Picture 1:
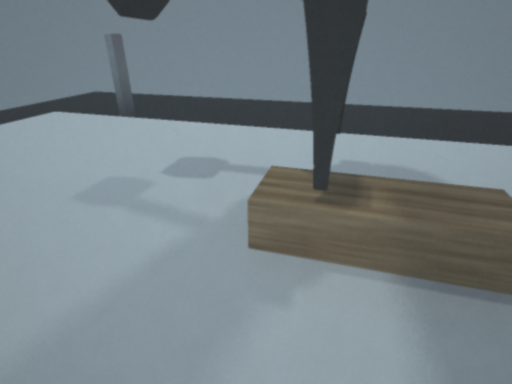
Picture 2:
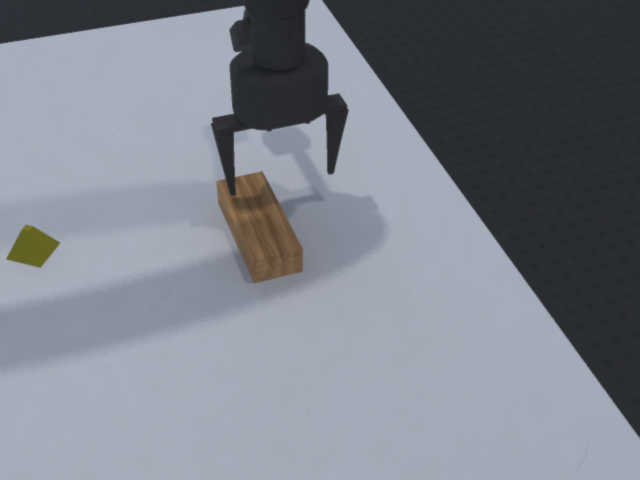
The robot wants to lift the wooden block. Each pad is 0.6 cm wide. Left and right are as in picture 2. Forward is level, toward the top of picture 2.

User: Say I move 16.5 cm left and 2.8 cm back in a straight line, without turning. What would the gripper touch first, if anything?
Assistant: Nothing
